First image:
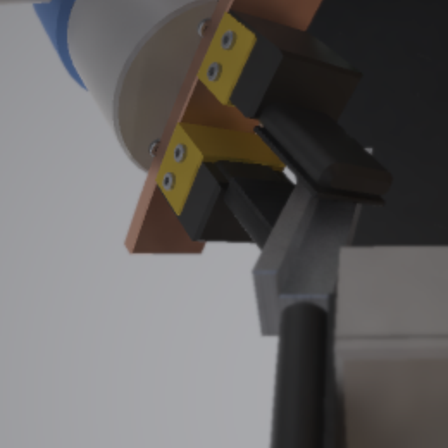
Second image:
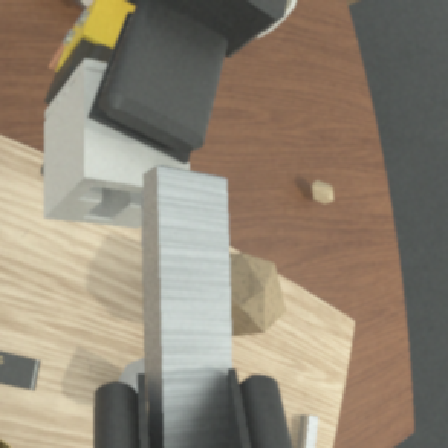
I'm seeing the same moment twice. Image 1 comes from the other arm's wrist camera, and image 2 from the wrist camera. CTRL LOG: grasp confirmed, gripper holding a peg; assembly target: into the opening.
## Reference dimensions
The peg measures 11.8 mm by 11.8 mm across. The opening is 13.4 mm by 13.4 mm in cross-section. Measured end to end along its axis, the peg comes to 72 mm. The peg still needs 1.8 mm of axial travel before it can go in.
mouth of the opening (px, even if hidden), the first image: [408, 304]
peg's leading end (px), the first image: [293, 306]
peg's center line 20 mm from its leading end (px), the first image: [314, 247]
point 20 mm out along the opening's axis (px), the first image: [401, 241]
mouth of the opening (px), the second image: [114, 206]
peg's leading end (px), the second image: [171, 180]
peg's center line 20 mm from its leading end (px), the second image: [174, 310]
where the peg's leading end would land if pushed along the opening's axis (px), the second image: [170, 170]
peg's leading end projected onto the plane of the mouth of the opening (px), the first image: [292, 313]

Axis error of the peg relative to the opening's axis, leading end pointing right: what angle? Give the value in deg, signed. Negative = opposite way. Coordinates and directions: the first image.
-5.7

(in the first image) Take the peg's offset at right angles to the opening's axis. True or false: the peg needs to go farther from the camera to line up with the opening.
False

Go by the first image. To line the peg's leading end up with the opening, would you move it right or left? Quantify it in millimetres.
17.0 mm right

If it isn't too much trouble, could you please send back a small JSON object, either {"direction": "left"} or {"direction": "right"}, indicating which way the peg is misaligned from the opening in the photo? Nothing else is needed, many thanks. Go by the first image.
{"direction": "left"}

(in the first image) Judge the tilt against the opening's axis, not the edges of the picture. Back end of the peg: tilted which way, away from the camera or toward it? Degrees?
Away from the camera, 1.7°

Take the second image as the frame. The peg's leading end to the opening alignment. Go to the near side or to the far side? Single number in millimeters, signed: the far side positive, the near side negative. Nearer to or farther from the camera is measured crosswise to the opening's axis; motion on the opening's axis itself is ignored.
+14.4

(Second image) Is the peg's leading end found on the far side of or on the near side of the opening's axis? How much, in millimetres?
14.4 mm to the near side
